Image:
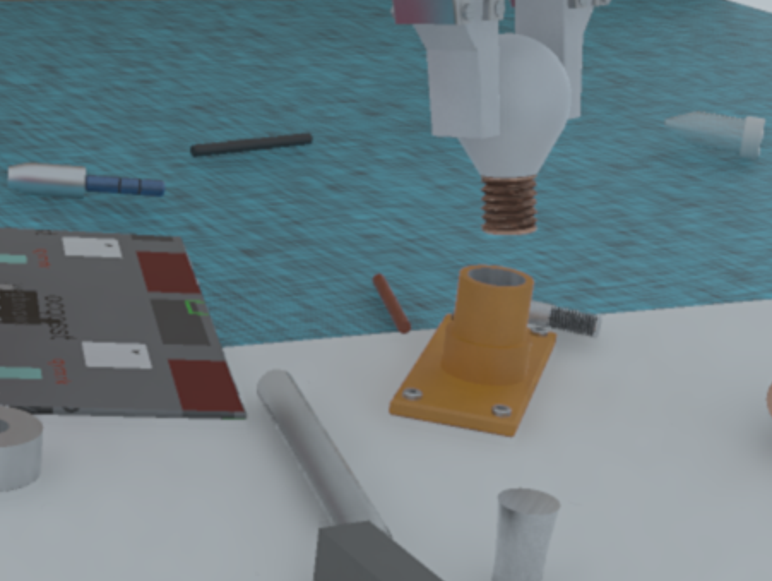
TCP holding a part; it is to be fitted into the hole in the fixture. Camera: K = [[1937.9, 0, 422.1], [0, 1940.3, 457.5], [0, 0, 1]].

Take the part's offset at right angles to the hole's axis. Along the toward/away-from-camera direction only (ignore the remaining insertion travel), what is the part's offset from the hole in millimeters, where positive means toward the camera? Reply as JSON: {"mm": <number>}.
{"mm": 5}
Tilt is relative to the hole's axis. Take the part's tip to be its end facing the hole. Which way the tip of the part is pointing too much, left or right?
It points too much to the right.
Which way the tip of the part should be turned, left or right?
It should be turned to the left.
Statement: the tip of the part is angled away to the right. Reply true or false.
true
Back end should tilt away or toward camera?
toward
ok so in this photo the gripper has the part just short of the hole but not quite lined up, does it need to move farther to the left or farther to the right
farther to the left
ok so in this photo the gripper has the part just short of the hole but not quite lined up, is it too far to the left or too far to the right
too far to the right
